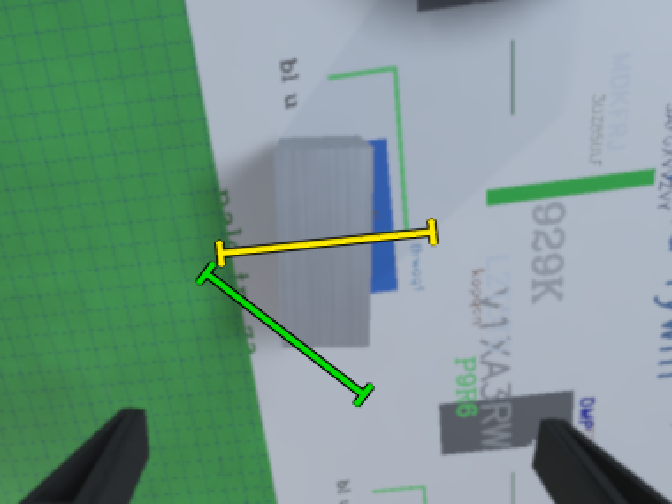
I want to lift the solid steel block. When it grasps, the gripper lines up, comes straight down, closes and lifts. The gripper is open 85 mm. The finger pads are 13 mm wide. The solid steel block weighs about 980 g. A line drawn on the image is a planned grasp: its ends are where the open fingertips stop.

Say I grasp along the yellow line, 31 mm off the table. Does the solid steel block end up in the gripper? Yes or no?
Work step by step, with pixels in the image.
Open fingertips: [220, 253] and [432, 231]
Way in: clear.
The fingers overlap it by 17 mm from their tips.
Width at the pads: 35 mm
Once gripped, the pads press on it about 5° from head-on.
Weight: about 980 g
Center of mass: [322, 236], 1 mm horizontally from the middle of where it's gripped
The pads can hold that.
Answer: Yes
